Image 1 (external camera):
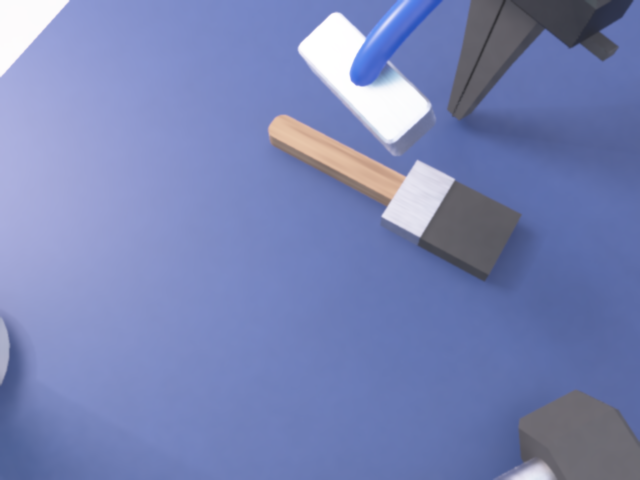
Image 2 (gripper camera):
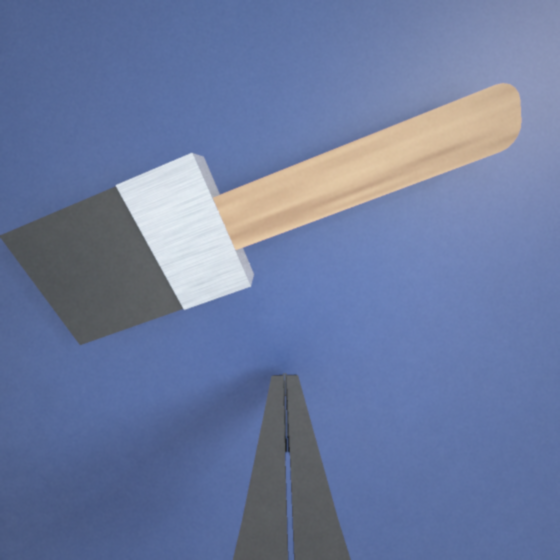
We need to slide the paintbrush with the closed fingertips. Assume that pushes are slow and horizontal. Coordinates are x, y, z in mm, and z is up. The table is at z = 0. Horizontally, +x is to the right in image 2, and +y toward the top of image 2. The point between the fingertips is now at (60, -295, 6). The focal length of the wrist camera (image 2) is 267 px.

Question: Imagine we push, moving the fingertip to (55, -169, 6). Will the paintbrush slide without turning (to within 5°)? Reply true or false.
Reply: false
